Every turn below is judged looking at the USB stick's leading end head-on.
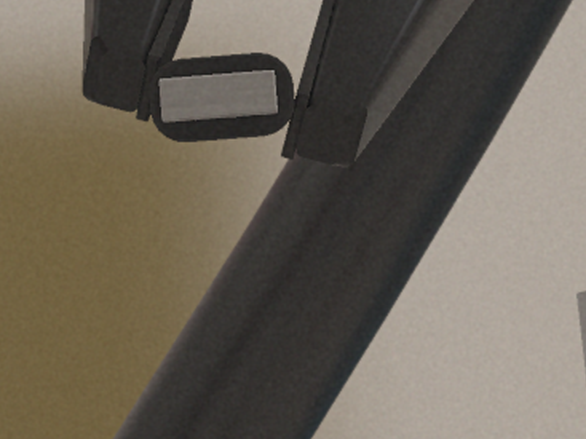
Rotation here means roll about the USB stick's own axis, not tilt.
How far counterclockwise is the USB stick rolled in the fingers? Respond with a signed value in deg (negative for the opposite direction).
19
